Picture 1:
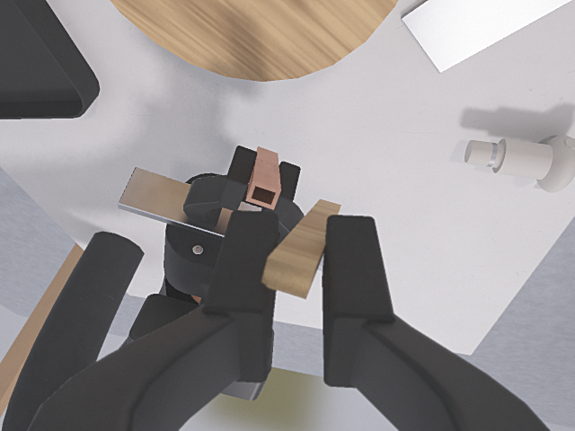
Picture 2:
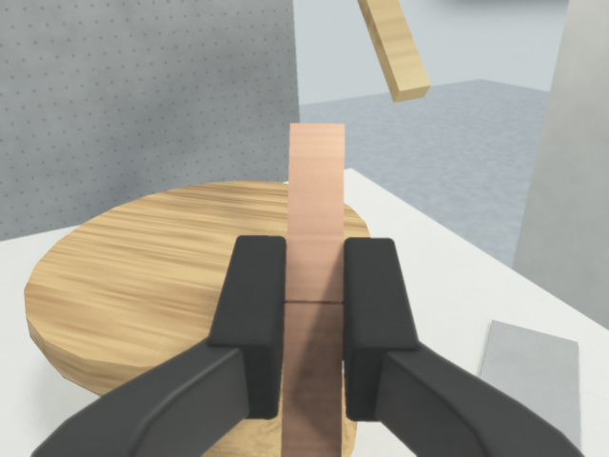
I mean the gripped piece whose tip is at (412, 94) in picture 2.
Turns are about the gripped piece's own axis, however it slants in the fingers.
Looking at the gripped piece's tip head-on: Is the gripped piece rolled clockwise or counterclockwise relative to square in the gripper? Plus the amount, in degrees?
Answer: 12° counterclockwise

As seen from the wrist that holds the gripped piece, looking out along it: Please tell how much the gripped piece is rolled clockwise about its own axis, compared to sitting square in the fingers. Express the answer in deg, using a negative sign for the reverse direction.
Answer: 12

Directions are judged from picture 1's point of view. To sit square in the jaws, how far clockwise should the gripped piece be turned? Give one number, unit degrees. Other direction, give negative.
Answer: -12

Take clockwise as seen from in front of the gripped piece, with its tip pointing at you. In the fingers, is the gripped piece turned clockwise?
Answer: no

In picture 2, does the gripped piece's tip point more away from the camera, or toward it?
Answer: toward
